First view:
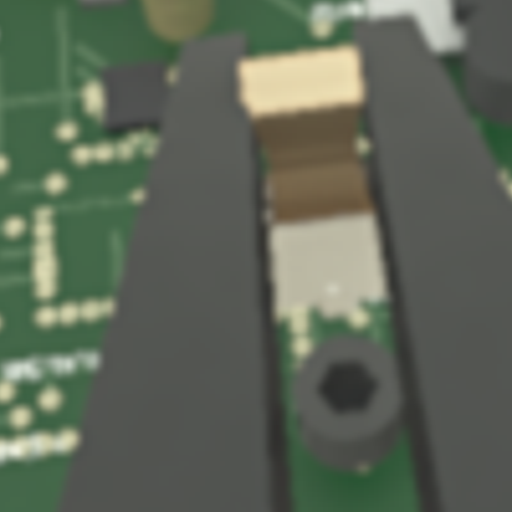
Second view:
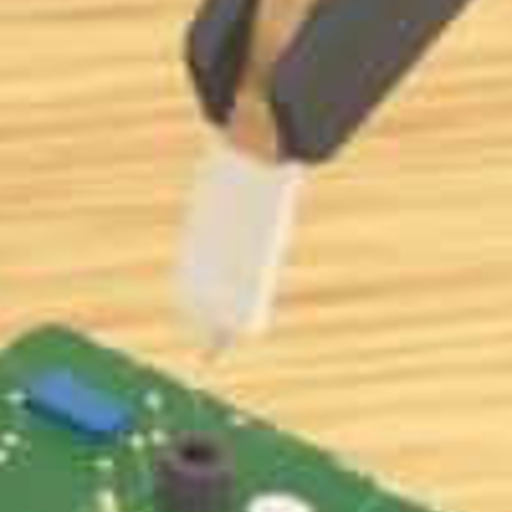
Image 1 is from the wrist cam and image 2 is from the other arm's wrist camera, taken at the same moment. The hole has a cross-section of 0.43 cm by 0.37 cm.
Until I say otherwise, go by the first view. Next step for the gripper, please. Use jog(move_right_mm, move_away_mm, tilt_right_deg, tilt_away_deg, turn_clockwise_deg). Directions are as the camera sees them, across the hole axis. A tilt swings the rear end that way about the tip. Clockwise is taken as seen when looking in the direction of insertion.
jog(0.0, -1.2, 1, 9, 0)
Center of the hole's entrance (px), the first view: (347, 386)
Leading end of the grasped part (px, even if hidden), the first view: (337, 299)
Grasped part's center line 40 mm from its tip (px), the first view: (301, 81)
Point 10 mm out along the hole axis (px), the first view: (340, 326)
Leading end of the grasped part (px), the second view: (205, 359)
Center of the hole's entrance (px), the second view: (198, 453)
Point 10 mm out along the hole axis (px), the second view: (210, 368)
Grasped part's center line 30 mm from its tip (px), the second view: (276, 65)
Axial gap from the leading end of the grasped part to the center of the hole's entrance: 11.6 mm
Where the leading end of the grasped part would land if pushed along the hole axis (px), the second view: (191, 458)
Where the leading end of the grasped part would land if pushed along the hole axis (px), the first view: (345, 371)
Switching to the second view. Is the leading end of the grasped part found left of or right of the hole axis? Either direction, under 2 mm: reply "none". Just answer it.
none
